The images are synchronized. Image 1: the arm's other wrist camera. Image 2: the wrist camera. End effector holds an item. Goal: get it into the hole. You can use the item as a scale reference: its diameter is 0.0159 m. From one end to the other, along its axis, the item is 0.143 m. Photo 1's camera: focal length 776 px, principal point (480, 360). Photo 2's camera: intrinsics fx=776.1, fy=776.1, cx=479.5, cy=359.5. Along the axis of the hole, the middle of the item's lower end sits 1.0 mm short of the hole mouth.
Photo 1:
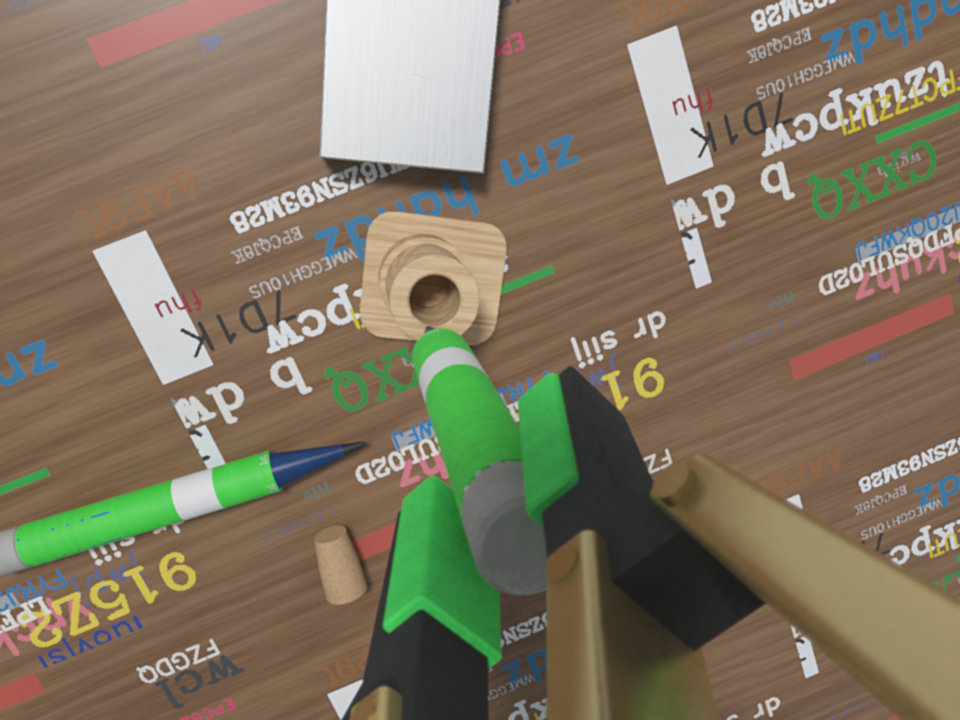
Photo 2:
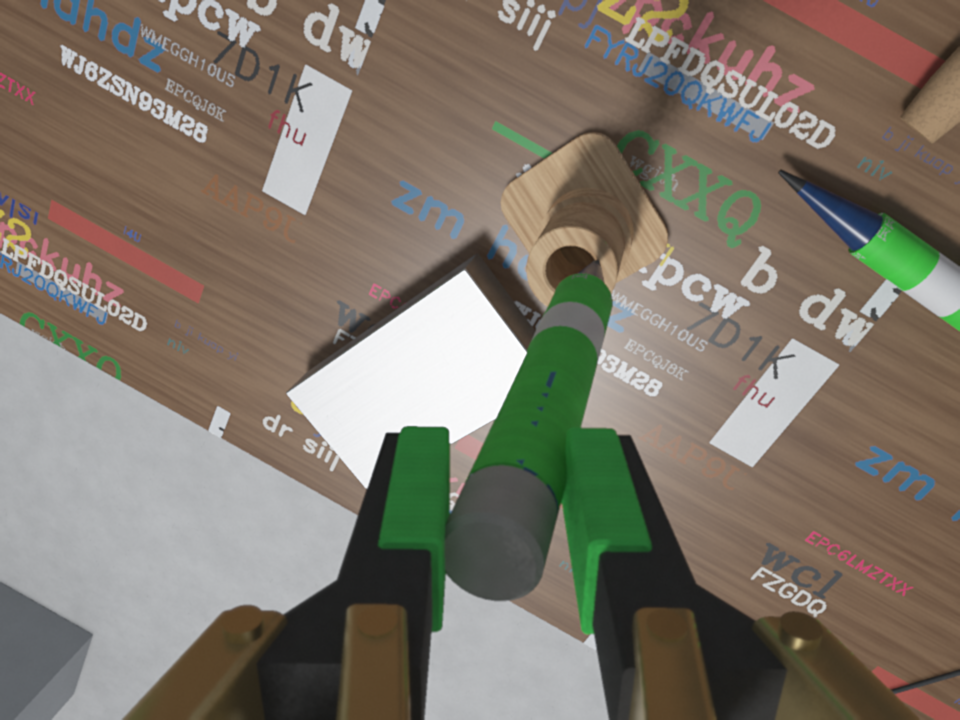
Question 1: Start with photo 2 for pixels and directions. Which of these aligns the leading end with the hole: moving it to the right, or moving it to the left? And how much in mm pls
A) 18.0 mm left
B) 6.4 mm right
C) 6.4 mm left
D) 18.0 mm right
C
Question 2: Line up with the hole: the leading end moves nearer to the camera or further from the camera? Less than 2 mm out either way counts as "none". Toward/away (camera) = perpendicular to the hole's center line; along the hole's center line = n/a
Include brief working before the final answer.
Photo 2: leading end at (597, 261), hole at (571, 271)
Photo 1: leading end at (428, 328), hole at (435, 300)
Let g be the gap along the axis, d the offset away from photo 2's camera, and s the offset to the right in photo 2
s ≈ 6.4 mm
In photo 2 it looks -5.8 mm out along the axis: 0.34 g + 0.94 d - 0.04 s = -5.8
In photo 1 it looks 6.5 mm out along the axis: 0.22 g - 0.98 d + 0.03 s = 6.5
Solving: g = 0.9 mm, d = -6.2 mm
Answer: further
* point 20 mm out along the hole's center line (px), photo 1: (442, 313)
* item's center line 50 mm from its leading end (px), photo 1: (447, 371)
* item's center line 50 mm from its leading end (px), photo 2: (575, 322)
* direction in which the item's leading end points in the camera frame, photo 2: [0.24, -0.41, 0.88]
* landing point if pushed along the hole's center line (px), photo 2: (597, 260)
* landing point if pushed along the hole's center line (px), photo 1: (427, 327)
